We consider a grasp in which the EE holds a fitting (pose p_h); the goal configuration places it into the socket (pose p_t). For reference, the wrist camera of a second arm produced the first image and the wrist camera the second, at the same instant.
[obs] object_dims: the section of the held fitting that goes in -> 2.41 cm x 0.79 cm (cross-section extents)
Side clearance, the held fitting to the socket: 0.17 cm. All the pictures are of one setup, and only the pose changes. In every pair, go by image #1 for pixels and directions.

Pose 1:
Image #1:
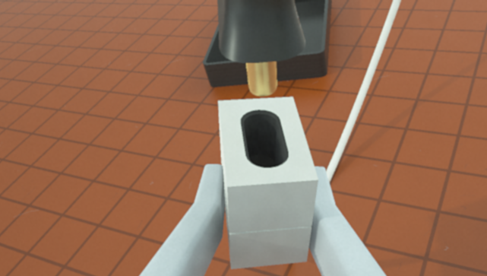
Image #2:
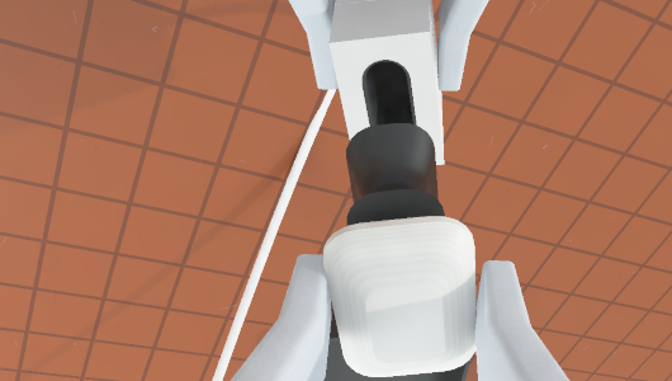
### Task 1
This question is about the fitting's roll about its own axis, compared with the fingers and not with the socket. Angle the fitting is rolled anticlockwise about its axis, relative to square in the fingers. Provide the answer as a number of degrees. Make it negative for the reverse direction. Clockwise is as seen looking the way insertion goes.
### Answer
6.9
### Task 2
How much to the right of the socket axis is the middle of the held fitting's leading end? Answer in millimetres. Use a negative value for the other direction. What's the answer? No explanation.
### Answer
-1.4
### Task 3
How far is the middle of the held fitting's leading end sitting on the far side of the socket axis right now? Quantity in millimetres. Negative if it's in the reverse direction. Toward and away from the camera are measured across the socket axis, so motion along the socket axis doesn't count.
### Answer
5.1
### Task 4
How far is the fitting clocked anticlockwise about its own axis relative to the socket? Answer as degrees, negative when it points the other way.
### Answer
-2.4
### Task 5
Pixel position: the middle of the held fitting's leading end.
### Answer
(260, 73)

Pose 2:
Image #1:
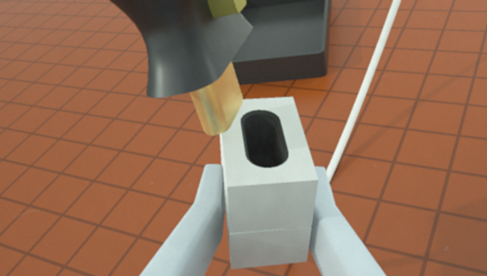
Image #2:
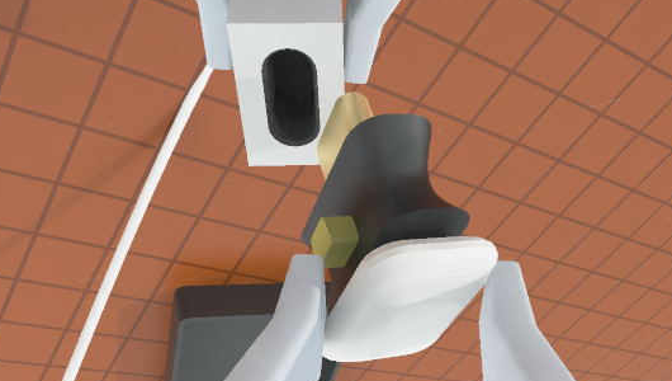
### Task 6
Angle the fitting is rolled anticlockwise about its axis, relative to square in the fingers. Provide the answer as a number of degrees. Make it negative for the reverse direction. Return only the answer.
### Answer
-20.7
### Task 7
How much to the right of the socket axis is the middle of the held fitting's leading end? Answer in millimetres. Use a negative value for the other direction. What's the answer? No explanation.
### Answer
-11.9
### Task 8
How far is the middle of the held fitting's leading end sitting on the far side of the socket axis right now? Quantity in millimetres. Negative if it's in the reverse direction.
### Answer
1.2
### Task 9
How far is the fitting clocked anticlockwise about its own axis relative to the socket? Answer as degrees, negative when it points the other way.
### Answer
-17.8
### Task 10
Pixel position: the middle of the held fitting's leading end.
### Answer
(225, 116)

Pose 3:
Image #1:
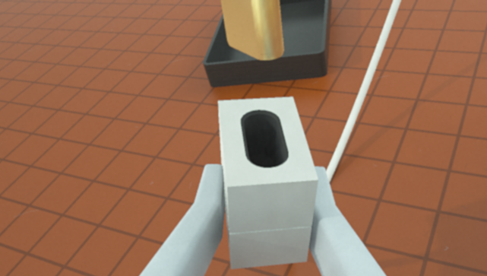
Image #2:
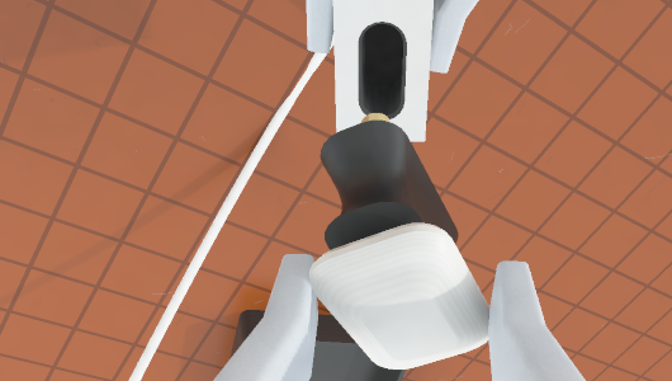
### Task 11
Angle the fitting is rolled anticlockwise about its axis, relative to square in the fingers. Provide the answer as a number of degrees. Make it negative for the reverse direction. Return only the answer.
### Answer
23.7
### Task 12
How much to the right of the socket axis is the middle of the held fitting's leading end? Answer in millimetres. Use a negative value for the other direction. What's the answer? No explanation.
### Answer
-3.1
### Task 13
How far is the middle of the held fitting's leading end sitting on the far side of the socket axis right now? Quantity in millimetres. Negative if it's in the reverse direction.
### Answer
6.0
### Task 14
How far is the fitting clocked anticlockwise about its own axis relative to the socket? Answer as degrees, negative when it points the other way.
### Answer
24.3
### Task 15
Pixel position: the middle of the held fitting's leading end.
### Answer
(254, 48)
